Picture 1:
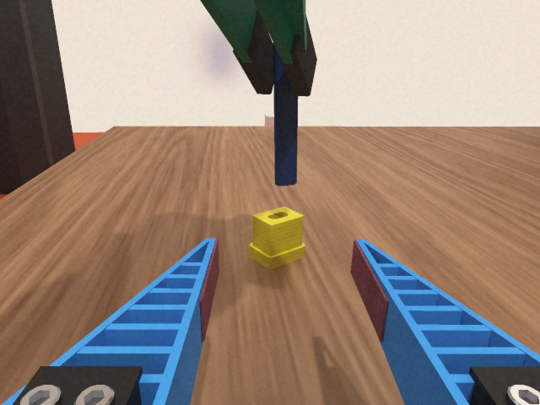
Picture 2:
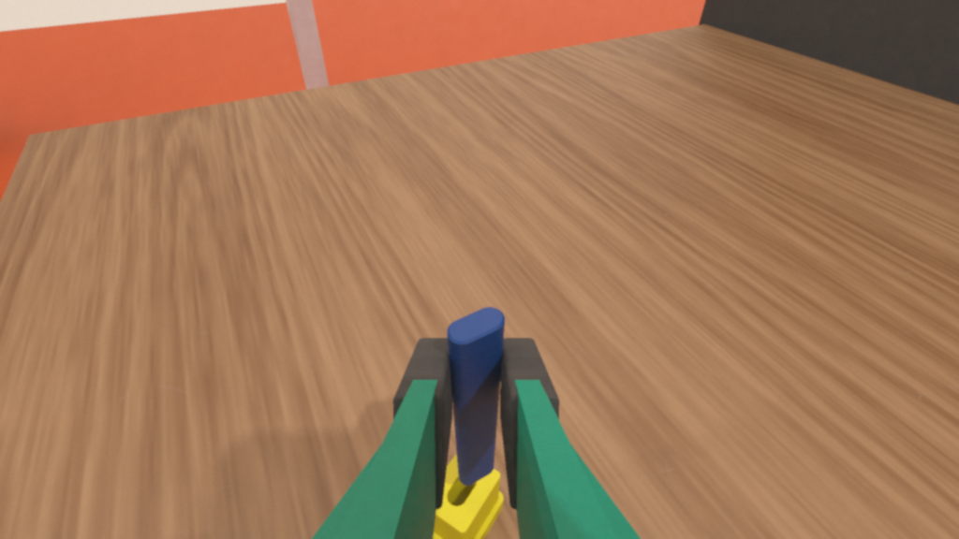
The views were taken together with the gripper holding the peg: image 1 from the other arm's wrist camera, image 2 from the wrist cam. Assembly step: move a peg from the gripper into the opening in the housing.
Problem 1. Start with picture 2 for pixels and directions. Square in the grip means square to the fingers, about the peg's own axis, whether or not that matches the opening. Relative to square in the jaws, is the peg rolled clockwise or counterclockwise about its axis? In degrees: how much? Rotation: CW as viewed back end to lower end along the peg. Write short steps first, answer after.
Across its lower end, its midline runs from x=461, y=480 to x=491, y=462
Square in the fingers, that would run from x=459, y=471 to x=493, y=471
So it's rolled about 30° counterclockwise
Answer: counterclockwise, 30°

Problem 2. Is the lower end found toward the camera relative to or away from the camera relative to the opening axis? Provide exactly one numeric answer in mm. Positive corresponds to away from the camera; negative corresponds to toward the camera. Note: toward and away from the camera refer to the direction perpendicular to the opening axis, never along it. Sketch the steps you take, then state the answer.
Picture 2: lower end at x=476, y=471, opening at x=461, y=488
Picture 1: lower end at x=285, y=183, opening at x=278, y=215
Let g be the gap along the axis, d the offset away from picture 2's camera, and s the offset to the right in picture 2
s ≈ 5.3 mm
In picture 2 it looks 5.0 mm out along the axis: 0.41 g + 0.91 d - 0.03 s = 5.0
In picture 1 it looks 18.7 mm out along the axis: 0.92 g + 0.37 d - 0.1 s = 18.7
Solving: g = 22.7 mm, d = -4.6 mm
Answer: -4.6

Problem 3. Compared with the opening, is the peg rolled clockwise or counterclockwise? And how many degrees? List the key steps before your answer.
Across its lower end, its midline runs from x=461, y=480 to x=491, y=462
Matched to the opening, that would run from x=466, y=486 to x=485, y=457
So it's rolled about 27° clockwise
Answer: clockwise, 27°

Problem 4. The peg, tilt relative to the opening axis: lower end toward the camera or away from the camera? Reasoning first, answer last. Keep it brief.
If it were straight, the peg would be seen about 26° from end-on
It's seen about 19° from end-on
Its back end leans 26 - 19 = 7° toward the camera, so its lower end points away from the camera
Answer: away
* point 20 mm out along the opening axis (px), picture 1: x=279, y=184
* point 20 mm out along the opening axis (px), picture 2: x=460, y=462
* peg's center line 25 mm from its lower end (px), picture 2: x=476, y=441
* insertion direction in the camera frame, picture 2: [0.00, 0.75, 0.67]
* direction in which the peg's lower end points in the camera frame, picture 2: [0.00, 0.67, 0.74]
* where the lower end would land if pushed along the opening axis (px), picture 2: x=476, y=499
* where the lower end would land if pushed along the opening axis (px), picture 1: x=284, y=219
